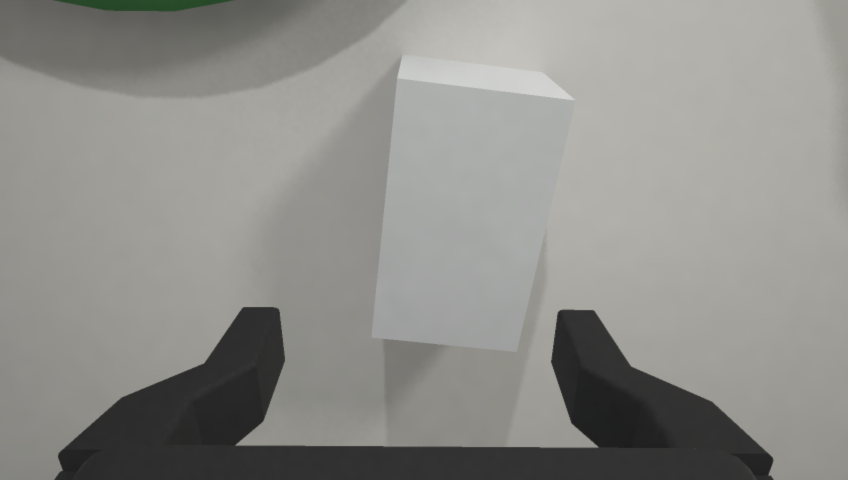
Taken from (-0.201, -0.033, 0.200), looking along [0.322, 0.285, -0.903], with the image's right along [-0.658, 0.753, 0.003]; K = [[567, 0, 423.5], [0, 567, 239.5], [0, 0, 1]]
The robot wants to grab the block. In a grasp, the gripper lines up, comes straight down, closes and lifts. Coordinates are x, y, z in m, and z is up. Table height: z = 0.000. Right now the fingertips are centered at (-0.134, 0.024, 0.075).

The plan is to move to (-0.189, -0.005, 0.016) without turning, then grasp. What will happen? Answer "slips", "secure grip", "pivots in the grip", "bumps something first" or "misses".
secure grip

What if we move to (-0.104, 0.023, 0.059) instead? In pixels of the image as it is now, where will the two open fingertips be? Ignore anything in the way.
(235, 366) and (469, 368)

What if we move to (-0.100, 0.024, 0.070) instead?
(219, 397) and (466, 399)

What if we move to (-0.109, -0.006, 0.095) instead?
(94, 383) and (405, 385)
